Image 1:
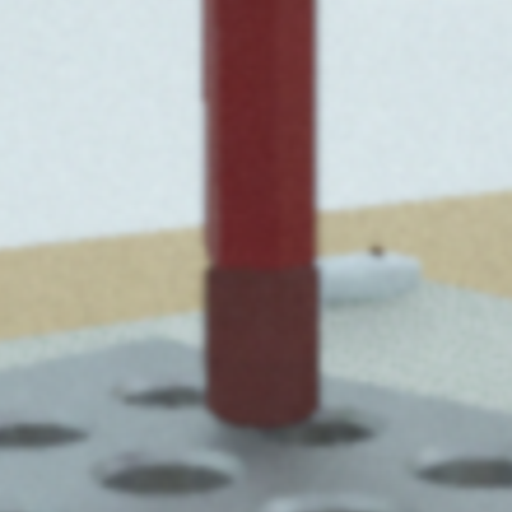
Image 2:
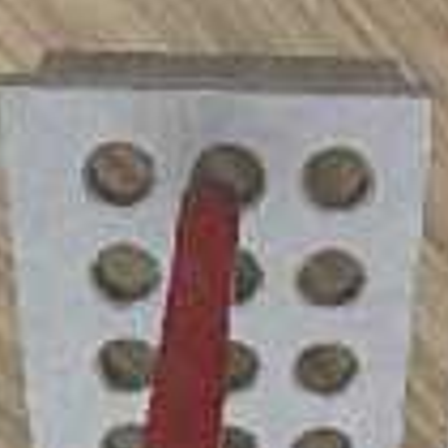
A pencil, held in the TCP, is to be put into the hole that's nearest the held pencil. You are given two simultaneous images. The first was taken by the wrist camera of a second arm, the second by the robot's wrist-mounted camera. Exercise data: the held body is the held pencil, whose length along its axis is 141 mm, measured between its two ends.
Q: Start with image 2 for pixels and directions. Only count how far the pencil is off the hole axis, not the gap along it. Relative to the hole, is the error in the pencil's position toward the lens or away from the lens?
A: Away from the lens
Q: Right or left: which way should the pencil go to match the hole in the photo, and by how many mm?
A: Right, 3 mm
